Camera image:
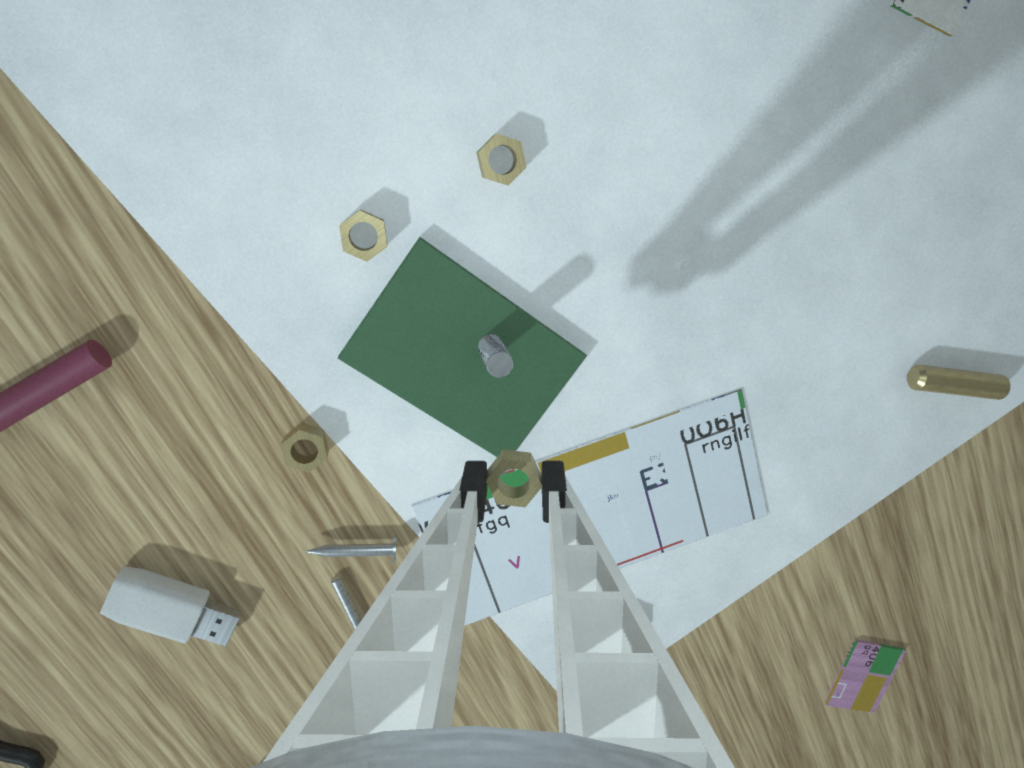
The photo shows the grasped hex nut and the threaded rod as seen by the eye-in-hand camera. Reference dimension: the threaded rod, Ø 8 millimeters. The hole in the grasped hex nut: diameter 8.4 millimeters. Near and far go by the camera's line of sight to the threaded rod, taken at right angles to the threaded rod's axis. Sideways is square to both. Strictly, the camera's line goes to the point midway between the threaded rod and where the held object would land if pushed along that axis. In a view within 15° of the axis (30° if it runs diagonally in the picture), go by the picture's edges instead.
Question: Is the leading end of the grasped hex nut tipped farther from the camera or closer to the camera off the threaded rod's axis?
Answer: Farther

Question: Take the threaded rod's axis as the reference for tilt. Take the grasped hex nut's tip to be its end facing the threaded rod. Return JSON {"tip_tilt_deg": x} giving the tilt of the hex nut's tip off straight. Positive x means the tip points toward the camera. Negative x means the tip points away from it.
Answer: {"tip_tilt_deg": -4}

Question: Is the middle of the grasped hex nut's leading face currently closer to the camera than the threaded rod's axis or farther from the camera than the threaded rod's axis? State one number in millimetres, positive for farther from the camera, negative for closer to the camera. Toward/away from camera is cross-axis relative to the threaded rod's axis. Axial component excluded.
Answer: 22

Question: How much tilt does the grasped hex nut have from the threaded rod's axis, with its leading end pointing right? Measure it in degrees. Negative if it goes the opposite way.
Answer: 10

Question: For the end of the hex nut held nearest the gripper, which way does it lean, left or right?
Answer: left
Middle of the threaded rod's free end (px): (500, 364)
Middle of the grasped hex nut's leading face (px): (514, 472)
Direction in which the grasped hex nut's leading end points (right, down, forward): [0.02, -0.30, 0.95]
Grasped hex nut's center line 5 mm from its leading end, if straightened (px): (517, 480)
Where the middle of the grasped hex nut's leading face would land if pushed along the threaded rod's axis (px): (502, 440)
